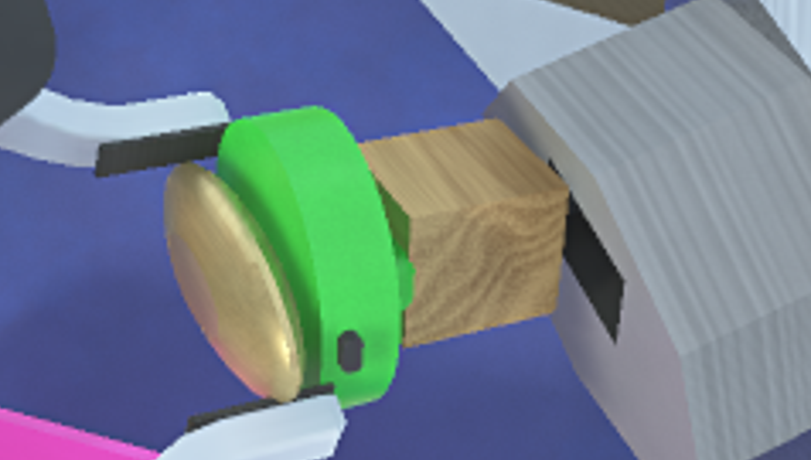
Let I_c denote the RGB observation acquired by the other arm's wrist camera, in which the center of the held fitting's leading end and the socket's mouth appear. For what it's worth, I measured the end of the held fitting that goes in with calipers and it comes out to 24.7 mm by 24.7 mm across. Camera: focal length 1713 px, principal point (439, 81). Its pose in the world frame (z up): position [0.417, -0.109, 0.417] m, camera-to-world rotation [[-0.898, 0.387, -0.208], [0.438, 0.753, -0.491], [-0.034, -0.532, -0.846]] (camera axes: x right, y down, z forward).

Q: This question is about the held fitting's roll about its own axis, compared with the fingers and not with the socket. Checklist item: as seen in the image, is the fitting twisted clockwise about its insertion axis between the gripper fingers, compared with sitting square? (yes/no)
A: No

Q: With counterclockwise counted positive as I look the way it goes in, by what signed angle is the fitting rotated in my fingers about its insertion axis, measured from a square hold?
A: 26°

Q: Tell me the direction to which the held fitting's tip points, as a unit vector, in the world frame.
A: [-0.95, 0.08, -0.29]

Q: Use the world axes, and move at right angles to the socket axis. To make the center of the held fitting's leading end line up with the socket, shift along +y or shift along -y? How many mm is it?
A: +y, 10.6 mm

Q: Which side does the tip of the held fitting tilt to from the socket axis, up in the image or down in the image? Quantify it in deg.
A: Down, 11°

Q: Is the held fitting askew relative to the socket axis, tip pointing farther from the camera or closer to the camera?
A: Farther

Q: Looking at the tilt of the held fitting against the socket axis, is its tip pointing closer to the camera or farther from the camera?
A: Farther

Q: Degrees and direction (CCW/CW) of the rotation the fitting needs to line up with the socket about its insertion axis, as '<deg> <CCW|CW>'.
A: 26 CW

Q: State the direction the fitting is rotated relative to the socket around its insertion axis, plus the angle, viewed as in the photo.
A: counterclockwise, 26°

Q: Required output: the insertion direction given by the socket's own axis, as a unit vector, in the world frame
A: [-1.00, 0.00, 0.00]

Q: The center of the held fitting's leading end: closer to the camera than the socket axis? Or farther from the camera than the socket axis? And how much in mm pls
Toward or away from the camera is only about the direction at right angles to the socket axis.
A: Can't tell exactly from this view: somewhere between 0.0 mm and 11.0 mm farther. I'd look again from closer, or from another side.

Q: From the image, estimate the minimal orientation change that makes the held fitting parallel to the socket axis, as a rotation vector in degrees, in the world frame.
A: [0, 17, 5]
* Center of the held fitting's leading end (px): (529, 213)
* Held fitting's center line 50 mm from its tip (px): (253, 271)
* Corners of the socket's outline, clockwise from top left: (548, 154), (624, 281), (616, 346), (545, 226)
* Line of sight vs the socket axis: 76°
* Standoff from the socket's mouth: 4.6 mm
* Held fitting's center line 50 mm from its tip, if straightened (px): (260, 335)
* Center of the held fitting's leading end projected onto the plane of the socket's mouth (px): (553, 202)
